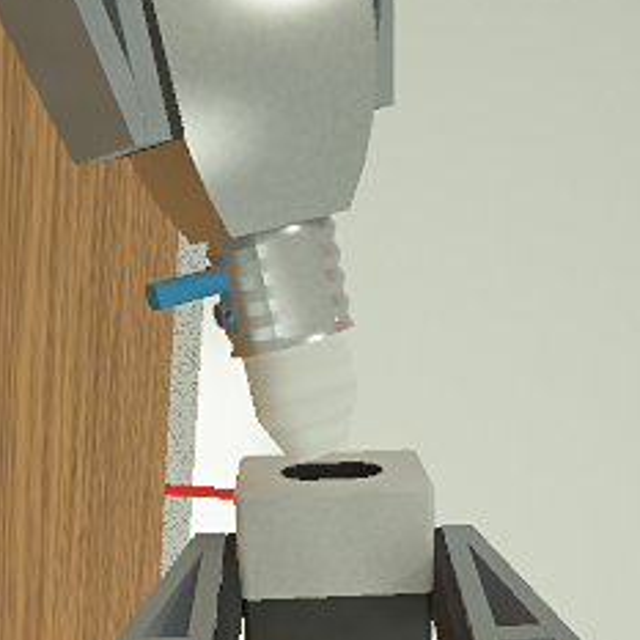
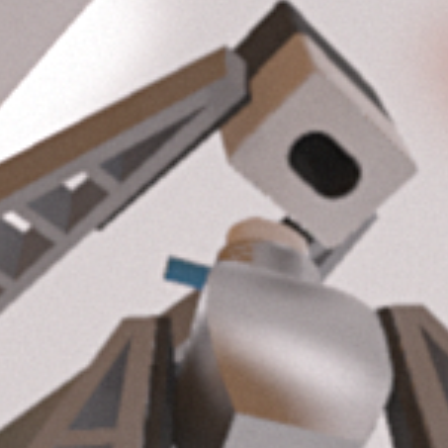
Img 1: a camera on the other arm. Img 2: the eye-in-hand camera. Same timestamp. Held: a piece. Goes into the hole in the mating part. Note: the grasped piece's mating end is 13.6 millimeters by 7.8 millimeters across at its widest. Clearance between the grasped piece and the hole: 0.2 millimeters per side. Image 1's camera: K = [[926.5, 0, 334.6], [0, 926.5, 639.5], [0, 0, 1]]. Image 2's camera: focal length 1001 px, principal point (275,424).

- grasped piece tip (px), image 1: (317,452)
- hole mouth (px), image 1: (331,470)
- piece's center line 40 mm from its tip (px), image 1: (240,93)
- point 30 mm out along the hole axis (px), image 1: (326,242)
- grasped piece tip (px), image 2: (265,231)
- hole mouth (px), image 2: (324,166)
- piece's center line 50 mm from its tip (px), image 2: (279,398)
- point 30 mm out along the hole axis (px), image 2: (366,265)
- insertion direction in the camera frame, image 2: [-0.17, -0.67, 0.72]
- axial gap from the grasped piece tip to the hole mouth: 6.2 mm
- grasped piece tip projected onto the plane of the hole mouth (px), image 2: (259,212)
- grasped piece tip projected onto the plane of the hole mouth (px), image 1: (319,499)

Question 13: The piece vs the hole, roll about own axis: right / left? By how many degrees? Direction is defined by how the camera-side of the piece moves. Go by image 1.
right, 28 degrees

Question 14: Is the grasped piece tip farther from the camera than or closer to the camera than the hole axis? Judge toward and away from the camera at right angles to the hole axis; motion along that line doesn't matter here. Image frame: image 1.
closer

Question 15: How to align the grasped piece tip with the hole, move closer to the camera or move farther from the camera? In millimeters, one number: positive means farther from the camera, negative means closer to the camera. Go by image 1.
13.4

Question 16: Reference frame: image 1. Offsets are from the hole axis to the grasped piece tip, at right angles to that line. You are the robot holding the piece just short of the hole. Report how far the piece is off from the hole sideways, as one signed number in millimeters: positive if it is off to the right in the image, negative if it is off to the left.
-1.8 mm

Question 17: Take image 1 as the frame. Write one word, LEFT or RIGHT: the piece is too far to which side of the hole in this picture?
LEFT

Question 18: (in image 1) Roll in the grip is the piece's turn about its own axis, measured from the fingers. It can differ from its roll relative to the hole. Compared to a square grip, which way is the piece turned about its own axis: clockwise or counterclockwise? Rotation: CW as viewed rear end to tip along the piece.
clockwise

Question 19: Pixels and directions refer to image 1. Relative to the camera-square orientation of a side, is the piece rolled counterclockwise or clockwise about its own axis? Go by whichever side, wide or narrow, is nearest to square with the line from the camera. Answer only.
counterclockwise
